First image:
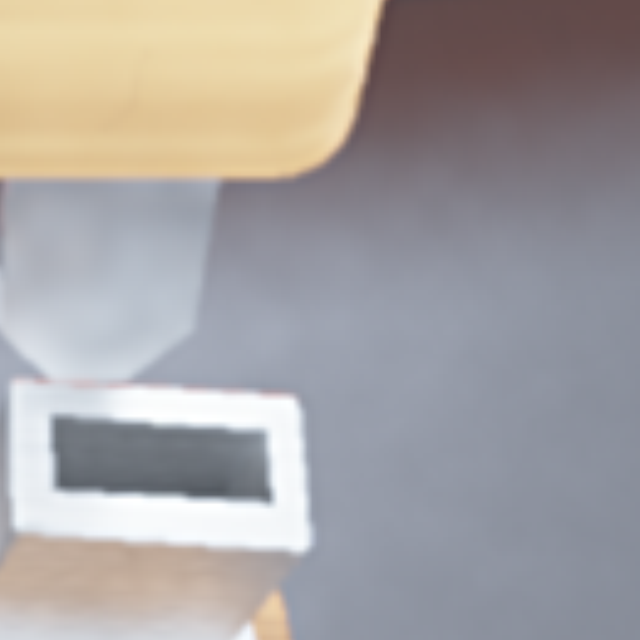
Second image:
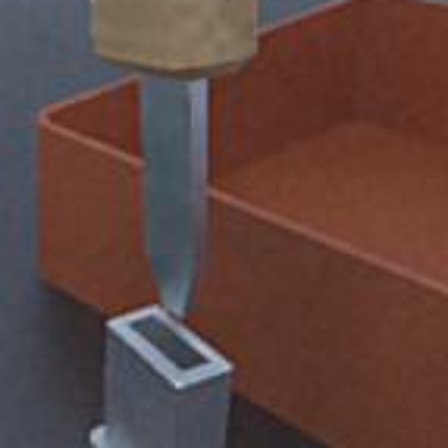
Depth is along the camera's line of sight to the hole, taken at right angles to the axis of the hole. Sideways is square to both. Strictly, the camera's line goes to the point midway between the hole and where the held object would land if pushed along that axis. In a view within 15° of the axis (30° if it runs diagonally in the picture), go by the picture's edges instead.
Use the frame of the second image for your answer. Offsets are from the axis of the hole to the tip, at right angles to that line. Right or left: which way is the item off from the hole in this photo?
It's off to the right.

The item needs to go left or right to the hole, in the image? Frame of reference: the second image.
Left

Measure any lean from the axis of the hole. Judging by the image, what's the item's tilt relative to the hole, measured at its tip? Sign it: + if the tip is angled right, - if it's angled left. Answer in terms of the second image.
4.3°

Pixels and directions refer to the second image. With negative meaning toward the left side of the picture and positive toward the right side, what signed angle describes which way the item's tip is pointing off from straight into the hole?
+4.3°

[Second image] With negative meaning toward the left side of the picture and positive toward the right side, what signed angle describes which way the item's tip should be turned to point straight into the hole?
-4.3°

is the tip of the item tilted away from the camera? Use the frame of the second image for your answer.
no

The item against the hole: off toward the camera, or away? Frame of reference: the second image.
away
